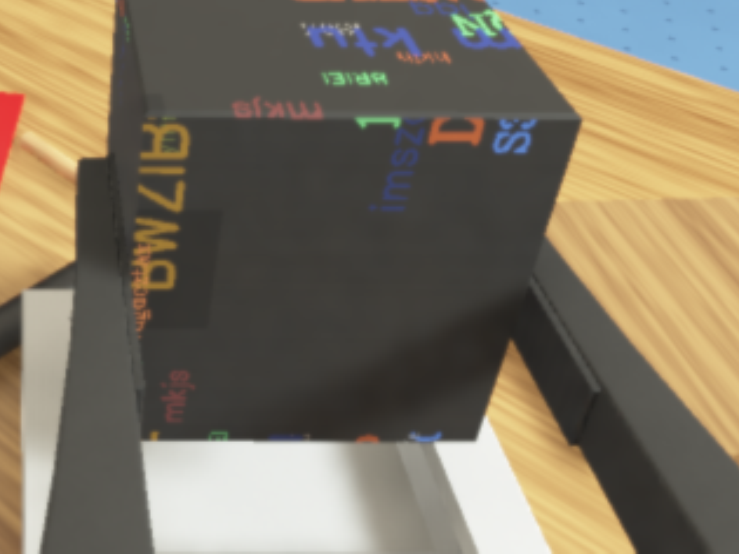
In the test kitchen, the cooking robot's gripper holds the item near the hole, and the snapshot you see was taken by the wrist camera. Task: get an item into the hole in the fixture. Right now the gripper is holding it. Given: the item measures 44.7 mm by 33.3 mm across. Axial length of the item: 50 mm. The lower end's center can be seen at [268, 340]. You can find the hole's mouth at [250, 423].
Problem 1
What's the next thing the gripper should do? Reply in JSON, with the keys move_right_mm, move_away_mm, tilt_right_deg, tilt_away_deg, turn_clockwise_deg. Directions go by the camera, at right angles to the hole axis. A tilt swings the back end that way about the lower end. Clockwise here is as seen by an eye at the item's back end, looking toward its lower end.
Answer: {"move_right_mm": -0.6, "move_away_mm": -1.0, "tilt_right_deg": 0, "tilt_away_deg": 0, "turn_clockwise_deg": 0}
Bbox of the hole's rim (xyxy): [77, 324, 465, 546]
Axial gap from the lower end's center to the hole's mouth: 16.2 mm
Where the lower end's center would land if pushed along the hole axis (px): [255, 419]
